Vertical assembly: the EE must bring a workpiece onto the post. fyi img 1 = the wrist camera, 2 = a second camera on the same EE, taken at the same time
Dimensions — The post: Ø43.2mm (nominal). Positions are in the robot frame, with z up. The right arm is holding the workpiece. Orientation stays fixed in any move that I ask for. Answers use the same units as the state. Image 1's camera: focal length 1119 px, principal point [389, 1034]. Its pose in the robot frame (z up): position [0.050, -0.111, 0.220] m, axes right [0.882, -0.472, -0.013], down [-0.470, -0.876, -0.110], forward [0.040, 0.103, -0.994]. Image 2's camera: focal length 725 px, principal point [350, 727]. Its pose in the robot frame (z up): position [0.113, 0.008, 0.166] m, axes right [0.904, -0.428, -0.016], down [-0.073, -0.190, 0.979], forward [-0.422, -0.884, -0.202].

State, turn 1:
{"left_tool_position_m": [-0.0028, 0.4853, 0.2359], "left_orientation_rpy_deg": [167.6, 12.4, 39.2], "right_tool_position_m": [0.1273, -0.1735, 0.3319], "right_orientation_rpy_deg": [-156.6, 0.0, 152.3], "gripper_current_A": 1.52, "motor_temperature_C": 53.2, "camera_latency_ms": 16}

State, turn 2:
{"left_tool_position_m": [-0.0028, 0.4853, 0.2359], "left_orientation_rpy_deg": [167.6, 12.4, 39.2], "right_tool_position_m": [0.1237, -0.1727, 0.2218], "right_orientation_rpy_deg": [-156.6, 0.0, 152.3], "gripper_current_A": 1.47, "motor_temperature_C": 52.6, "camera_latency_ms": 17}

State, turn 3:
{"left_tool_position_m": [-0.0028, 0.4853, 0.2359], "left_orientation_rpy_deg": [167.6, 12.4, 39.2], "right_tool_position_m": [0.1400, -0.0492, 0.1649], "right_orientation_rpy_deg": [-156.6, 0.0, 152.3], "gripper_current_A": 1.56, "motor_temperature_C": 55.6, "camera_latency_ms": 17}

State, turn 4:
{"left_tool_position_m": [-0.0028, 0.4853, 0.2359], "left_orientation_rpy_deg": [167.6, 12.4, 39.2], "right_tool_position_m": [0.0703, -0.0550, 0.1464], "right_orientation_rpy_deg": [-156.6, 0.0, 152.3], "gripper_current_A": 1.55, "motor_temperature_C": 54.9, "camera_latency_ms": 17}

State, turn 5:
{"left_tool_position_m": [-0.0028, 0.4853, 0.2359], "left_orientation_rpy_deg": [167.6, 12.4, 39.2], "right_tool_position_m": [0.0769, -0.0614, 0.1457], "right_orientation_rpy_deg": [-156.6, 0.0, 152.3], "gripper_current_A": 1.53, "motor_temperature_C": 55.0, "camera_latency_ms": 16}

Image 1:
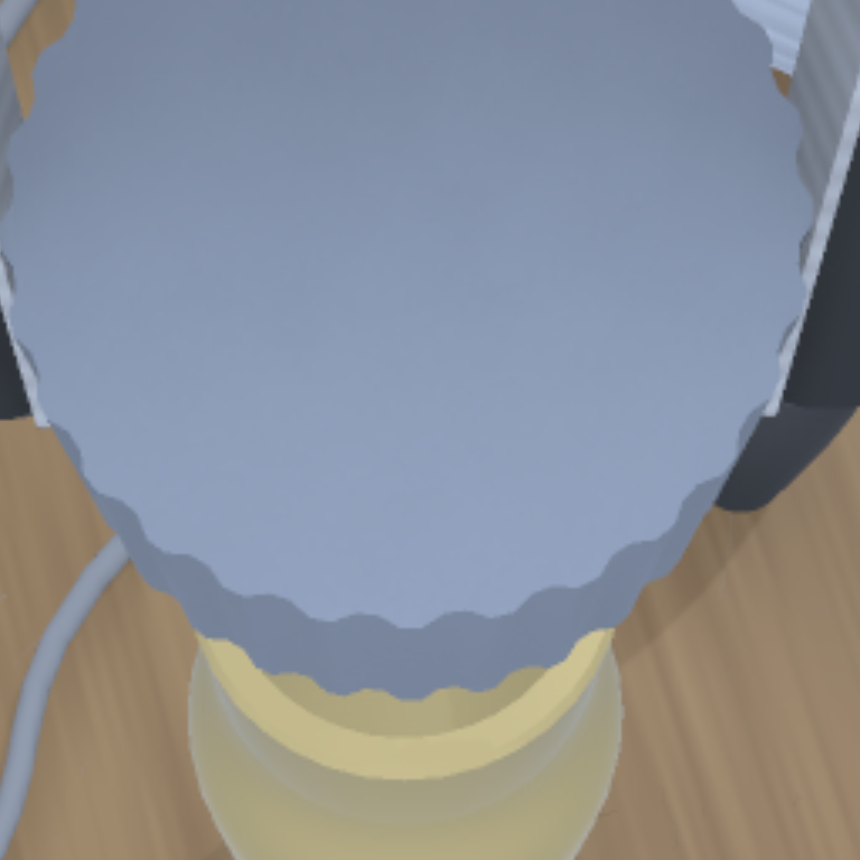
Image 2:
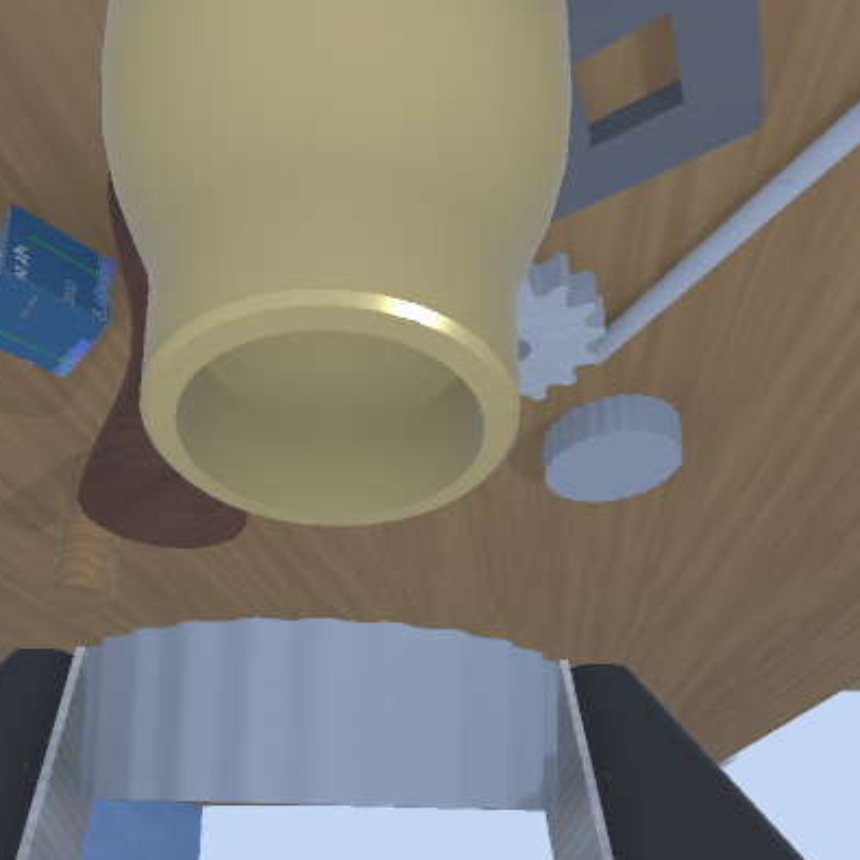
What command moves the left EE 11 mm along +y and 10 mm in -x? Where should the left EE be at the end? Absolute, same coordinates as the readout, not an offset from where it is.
[-0.0128, 0.4963, 0.2359]
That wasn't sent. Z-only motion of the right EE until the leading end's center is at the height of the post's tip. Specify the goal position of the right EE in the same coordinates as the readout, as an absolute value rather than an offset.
[0.0769, -0.0614, 0.1175]
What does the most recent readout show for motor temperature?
55.0 C
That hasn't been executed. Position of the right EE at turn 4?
[0.0703, -0.0550, 0.1464]
